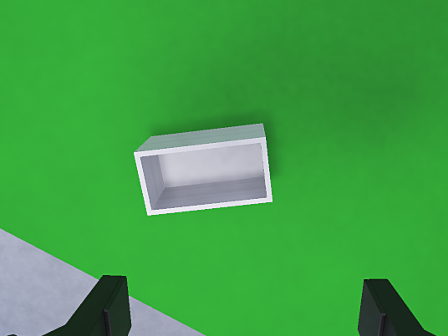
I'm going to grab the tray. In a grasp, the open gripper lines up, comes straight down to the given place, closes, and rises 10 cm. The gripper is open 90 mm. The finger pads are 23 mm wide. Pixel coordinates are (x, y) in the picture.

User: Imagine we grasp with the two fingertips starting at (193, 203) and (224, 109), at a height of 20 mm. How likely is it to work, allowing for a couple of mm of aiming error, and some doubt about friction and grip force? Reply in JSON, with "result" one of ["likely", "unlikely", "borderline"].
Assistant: {"result": "borderline"}
